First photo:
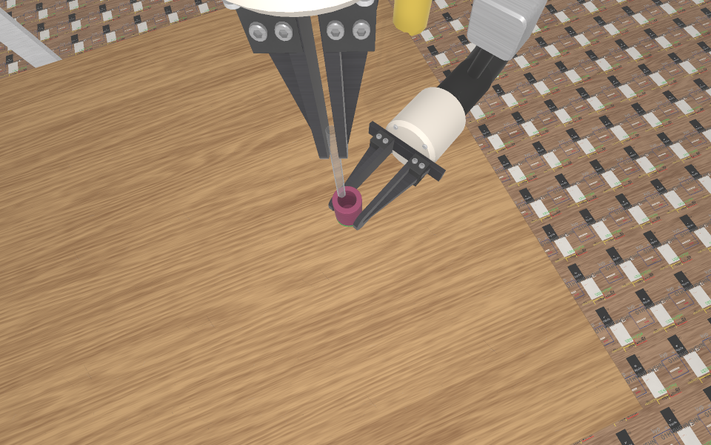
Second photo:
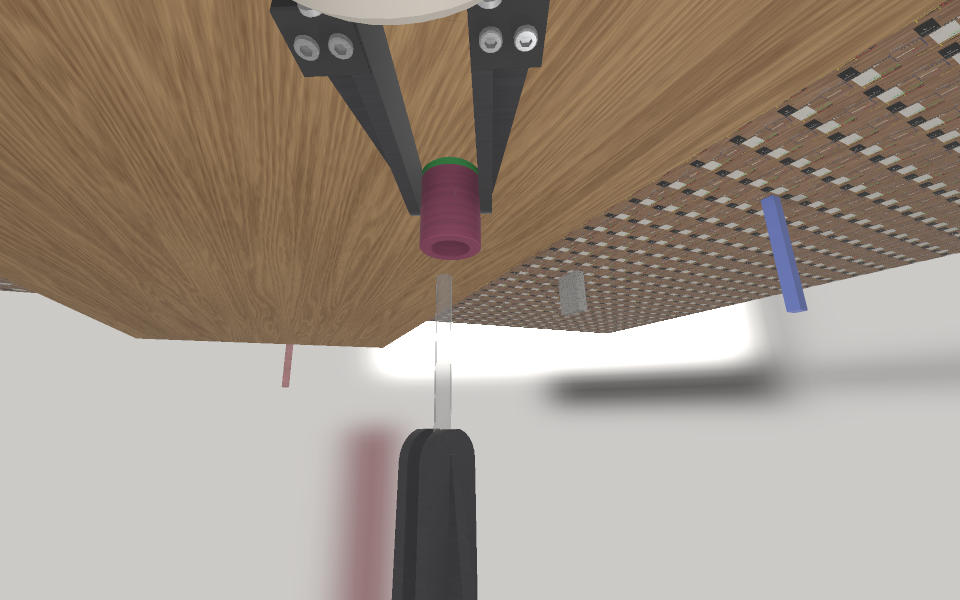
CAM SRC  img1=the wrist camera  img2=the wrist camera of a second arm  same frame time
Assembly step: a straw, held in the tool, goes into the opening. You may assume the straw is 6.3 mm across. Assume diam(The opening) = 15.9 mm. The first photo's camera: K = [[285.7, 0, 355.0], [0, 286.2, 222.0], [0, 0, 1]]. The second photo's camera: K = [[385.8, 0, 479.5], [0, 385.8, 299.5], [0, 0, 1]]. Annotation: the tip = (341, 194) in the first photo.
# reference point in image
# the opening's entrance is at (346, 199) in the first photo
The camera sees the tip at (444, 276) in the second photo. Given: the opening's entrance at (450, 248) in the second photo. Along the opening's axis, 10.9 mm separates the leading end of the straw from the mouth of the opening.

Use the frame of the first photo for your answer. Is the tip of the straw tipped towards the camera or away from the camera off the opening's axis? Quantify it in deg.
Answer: 0°

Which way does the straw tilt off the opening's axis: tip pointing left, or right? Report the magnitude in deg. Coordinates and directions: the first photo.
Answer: 0°

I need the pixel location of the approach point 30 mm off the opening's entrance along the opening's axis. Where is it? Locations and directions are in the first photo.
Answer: (344, 182)

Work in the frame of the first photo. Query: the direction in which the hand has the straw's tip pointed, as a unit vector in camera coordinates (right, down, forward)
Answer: [0.02, 0.33, 0.94]

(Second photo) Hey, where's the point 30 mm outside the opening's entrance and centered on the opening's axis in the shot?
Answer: (449, 321)

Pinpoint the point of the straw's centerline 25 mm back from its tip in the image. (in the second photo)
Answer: (443, 337)

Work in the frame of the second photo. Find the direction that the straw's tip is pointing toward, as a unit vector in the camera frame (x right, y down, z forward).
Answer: [-0.02, -0.96, 0.28]

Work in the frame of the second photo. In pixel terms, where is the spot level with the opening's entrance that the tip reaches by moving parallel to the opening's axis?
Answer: (444, 251)

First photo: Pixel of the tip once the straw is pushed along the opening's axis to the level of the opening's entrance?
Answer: (342, 199)
